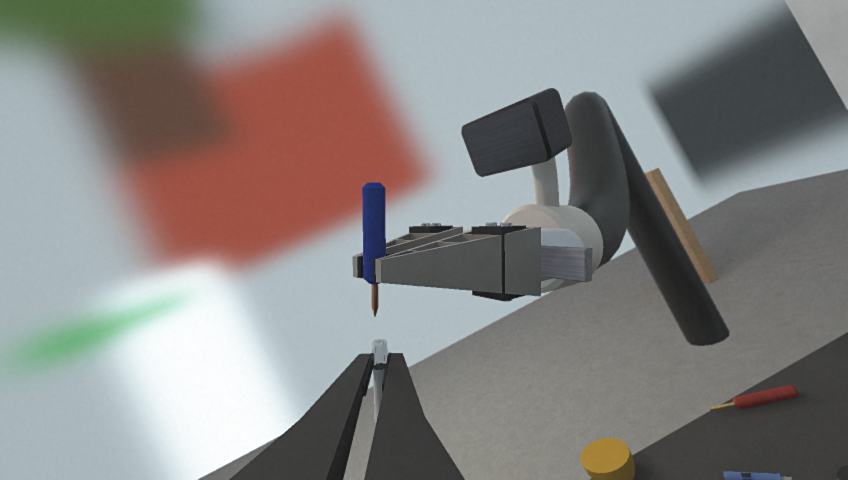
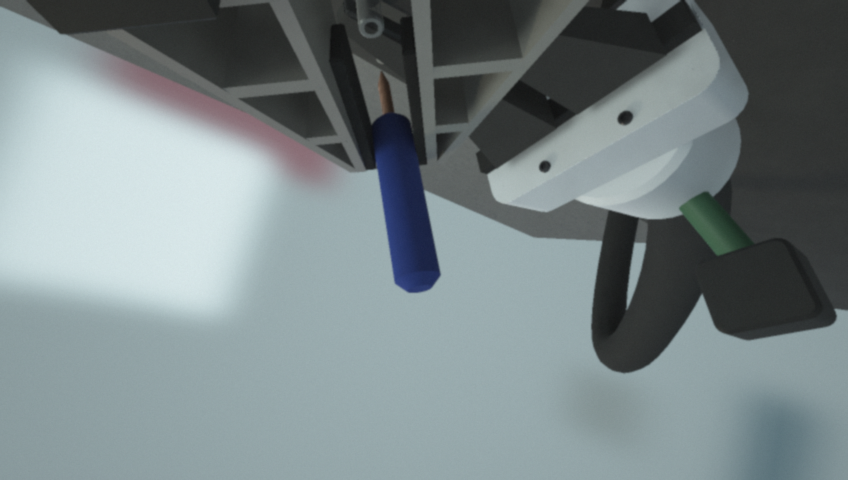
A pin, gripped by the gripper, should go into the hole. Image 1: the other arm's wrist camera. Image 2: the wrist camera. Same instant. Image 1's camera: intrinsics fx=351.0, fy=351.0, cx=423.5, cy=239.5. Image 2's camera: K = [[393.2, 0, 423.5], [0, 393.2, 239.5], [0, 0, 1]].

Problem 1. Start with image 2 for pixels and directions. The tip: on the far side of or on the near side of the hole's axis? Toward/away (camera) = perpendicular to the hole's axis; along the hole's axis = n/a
Far side
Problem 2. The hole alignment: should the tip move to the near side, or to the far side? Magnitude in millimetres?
Near side, 2 mm
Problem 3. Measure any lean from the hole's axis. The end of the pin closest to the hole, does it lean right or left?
It leans left.
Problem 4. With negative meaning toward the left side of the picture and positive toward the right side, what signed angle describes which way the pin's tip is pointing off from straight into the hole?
-3°
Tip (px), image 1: (375, 316)
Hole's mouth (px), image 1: (379, 341)
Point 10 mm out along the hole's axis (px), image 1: (378, 318)
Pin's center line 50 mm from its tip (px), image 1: (373, 191)
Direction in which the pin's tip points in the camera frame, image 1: [-0.01, 0.99, 0.17]
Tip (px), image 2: (381, 71)
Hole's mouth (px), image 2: (371, 28)
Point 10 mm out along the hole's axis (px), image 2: (374, 59)
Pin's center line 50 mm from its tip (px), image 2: (416, 271)
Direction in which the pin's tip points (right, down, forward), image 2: [-0.17, -0.91, 0.37]
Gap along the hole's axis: 11 mm
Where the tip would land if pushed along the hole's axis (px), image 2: (377, 36)
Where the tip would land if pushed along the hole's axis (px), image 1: (375, 343)
